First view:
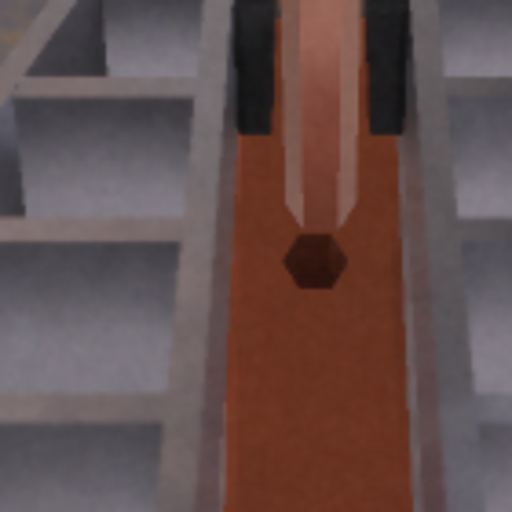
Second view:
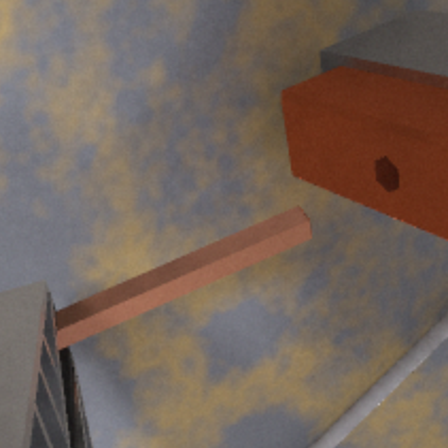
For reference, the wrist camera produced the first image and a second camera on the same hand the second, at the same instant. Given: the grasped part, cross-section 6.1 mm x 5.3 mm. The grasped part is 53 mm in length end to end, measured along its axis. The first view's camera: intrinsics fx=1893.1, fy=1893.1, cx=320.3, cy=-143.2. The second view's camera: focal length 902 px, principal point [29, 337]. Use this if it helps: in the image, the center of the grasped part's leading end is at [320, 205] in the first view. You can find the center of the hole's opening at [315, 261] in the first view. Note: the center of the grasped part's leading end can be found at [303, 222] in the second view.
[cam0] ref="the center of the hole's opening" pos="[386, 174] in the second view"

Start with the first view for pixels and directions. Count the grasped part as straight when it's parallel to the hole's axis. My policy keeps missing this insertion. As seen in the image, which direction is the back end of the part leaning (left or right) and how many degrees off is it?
Left, 2 degrees
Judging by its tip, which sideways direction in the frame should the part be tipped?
Left
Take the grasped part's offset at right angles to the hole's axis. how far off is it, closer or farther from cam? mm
closer, 2.8 mm
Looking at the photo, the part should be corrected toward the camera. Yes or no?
No
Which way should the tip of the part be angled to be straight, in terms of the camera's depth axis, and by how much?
Away from the camera, 4°
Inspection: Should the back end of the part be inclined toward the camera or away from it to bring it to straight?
The back end should be inclined 4° toward the camera.
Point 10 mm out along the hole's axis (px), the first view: [318, 214]
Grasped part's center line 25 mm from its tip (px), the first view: [320, 37]
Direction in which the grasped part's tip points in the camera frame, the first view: [0.00, 0.66, 0.75]
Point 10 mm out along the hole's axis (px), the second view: [332, 198]
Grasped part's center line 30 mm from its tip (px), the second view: [122, 302]
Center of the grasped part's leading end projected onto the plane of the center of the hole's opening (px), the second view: [399, 179]
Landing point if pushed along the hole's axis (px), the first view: [314, 289]
